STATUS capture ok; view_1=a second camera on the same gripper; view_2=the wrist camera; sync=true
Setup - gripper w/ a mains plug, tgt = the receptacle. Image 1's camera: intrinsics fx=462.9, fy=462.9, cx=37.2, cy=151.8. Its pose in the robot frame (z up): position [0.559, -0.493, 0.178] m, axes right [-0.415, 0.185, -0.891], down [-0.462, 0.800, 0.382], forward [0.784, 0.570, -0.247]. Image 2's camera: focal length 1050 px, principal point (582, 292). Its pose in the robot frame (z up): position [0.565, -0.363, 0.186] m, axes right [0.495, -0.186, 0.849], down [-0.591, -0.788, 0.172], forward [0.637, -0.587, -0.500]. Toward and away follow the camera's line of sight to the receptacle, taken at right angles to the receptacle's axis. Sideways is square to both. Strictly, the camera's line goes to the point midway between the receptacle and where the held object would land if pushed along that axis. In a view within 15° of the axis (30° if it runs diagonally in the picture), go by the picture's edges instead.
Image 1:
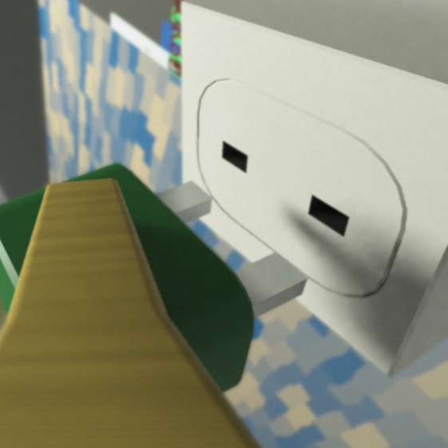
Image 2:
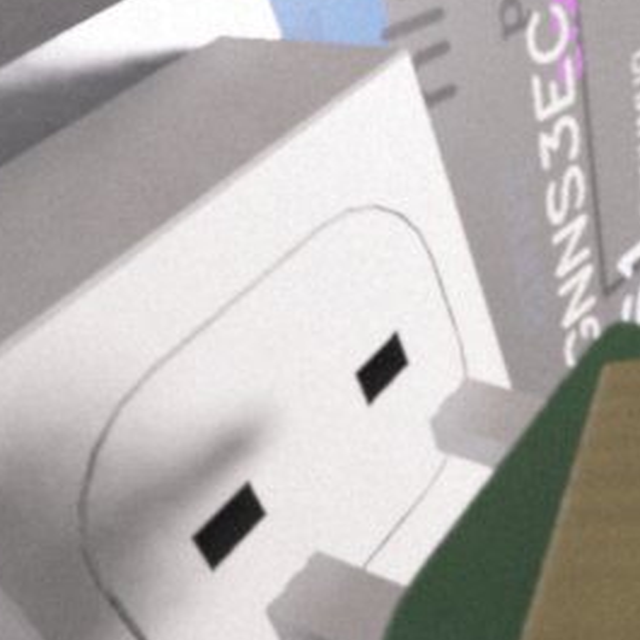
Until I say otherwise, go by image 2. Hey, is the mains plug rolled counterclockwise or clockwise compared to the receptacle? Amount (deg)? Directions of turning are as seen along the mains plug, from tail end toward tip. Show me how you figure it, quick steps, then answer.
Across its tip, its midline runs from (266, 624) to (465, 390)
Matched to the receptacle, that would run from (268, 627) to (464, 387)
So it's rolled about 2° clockwise
Answer: clockwise, 2°
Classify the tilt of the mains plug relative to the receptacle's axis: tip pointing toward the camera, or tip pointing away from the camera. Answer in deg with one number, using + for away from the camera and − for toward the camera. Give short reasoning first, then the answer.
If it were straight, the mains plug would be seen about 52° from end-on
It's seen about 57° from end-on
Its tail end leans 57 - 52 = 5° away from the camera, so its tip points toward the camera
Answer: -5
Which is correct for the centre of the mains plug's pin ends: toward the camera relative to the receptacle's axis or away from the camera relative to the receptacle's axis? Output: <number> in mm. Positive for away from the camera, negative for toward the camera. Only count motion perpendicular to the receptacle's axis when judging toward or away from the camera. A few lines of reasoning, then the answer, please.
Image 2: tip at (376, 495), receptacle at (312, 441)
Image 1: tip at (242, 229), receptacle at (276, 183)
Let g be the gap along the axis, d the offset away from image 2's camera, and s the offset downward in image 2
s ≈ 2.6 mm
In image 2 it looks 6.7 mm out along the axis: 0.75 g + 0.67 d - 0.01 s = 6.7
In image 1 it looks 4.5 mm across the axis (down is positive): -0.93 d + 0.36 s = 4.5
Solving: g = 12.4 mm, d = -3.8 mm
Answer: -3.8
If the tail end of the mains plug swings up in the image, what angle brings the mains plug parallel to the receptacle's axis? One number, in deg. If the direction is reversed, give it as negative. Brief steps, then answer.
Tip at (376, 495)
10 mm back along its center line: (473, 530)
If it were straight, that would be at (468, 528)
The difference has a component of 0.6 px down in the image
At about 12.61 px/mm, that's 0.6 / 12.61 = 0.0 mm
Its tail end leans asin(0.0 / 10) = 0° that way
Answer: 0
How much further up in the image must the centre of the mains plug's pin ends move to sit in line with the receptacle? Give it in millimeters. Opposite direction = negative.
2.6
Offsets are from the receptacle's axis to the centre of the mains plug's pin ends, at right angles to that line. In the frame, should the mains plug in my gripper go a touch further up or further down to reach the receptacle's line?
up
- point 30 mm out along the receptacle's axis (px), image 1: (148, 249)
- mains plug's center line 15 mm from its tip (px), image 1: (173, 260)
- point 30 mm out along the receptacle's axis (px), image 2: (577, 530)
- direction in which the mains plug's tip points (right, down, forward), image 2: [-0.88, -0.20, 0.44]
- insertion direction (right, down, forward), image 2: [-0.85, -0.17, 0.50]
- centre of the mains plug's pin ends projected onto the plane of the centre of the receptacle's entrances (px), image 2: (274, 458)
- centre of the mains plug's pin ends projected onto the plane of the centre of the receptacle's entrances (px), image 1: (293, 202)
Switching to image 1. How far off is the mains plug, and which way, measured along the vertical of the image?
4.5 mm toward the bottom
